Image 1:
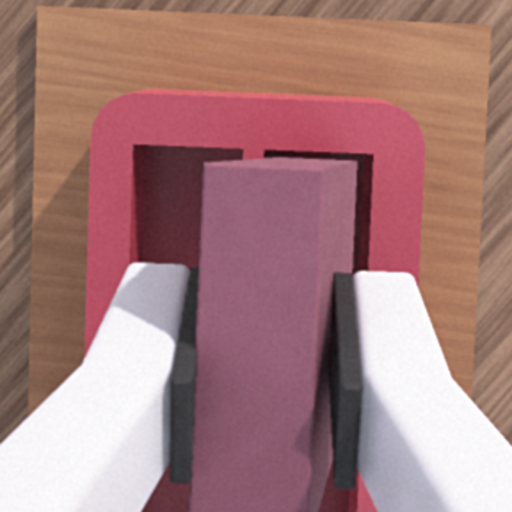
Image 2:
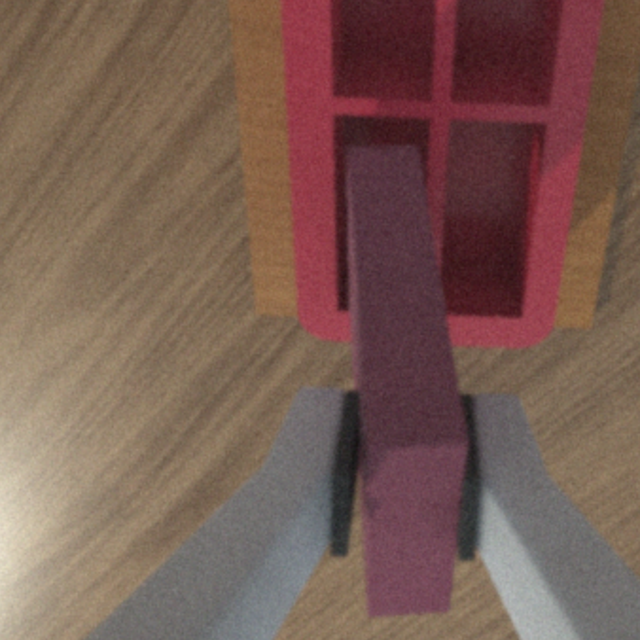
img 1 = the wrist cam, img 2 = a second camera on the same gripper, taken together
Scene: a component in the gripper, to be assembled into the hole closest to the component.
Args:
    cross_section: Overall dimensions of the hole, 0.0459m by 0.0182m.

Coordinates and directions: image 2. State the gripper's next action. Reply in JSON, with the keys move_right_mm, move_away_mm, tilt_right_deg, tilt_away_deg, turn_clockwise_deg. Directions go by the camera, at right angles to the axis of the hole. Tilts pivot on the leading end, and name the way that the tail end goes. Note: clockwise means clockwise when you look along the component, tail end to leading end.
{"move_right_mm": -0.3, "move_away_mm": -1.4, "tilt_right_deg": -7, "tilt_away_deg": -3, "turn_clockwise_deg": 0}
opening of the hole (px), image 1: (312, 289)
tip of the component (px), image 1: (312, 283)
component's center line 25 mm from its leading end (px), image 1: (297, 302)
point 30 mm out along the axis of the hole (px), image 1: (318, 329)
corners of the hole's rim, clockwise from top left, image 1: (263, 149), (373, 153), (361, 426), (253, 423)
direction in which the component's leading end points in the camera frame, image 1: [0.09, -0.01, 1.00]
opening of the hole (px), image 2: (380, 221)
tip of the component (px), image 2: (381, 234)
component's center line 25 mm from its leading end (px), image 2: (390, 318)
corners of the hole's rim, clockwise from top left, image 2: (332, 114), (431, 118), (422, 314), (337, 311)
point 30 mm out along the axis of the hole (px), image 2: (372, 314)
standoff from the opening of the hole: 2.2 mm
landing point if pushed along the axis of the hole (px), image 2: (381, 227)
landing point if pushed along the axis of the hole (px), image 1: (311, 280)
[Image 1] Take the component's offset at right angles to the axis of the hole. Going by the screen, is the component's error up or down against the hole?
The error is up on the screen.
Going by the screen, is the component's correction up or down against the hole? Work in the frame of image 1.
The correction is down on the screen.
